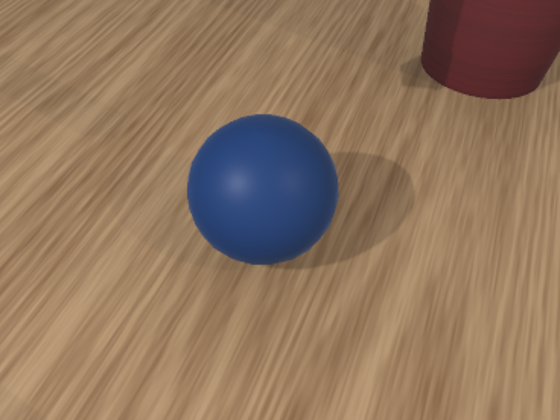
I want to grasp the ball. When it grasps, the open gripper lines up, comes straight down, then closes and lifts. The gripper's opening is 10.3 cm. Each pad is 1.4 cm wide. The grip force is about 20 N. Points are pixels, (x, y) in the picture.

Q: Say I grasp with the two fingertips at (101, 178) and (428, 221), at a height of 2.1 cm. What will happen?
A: It's held firmly, and lifts cleanly.
